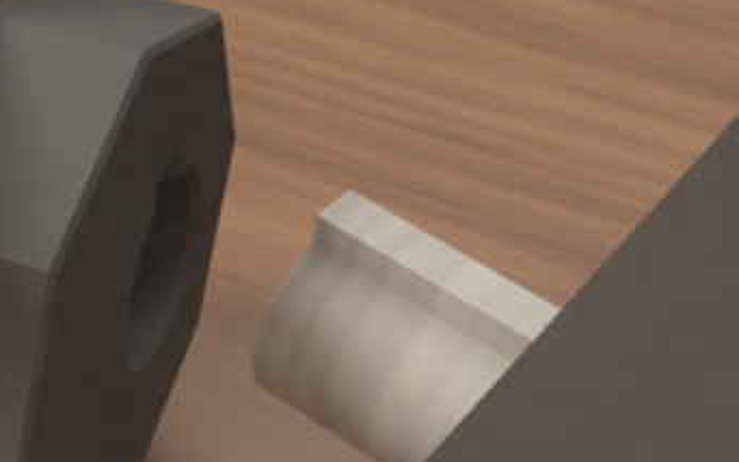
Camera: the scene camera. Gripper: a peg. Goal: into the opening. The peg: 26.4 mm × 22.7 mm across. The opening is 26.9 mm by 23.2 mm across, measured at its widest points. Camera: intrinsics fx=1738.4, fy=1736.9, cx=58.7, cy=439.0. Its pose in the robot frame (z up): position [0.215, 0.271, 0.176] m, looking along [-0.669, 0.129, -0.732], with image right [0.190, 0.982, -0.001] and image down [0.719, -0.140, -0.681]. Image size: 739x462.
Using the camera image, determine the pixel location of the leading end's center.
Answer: (314, 303)

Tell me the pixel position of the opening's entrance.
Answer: (163, 270)

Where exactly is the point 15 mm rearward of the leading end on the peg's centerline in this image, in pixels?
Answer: (422, 369)

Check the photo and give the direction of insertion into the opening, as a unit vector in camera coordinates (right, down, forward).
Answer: [-0.92, -0.29, 0.27]

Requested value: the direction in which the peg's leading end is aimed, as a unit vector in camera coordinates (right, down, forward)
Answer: [-0.73, -0.52, 0.44]

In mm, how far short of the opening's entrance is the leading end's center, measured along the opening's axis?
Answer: 19.2 mm

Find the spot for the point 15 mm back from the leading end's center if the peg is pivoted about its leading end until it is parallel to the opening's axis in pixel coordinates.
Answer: (443, 338)

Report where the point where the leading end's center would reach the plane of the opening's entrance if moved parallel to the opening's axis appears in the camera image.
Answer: (158, 259)

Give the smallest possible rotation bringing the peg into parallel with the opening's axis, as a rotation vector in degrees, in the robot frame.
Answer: [2, -1, 20]

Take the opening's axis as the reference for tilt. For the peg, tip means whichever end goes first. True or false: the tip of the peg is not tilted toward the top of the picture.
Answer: False

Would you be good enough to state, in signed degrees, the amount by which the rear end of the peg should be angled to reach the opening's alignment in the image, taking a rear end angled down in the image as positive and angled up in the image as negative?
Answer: -15°

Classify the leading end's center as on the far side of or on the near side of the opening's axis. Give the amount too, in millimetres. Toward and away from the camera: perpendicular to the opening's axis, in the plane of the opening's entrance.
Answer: near side, 4.1 mm

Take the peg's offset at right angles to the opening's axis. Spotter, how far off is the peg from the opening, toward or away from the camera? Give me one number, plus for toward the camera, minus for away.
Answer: +4.1 mm

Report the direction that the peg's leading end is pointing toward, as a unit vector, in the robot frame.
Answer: [-0.81, -0.59, 0.03]

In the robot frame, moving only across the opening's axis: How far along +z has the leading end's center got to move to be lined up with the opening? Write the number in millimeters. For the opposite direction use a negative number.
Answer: -3.7

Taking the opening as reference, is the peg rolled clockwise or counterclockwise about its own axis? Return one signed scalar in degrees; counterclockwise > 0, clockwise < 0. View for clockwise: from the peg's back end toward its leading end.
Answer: 0

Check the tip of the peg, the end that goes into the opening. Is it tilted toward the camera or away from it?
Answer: Away from it
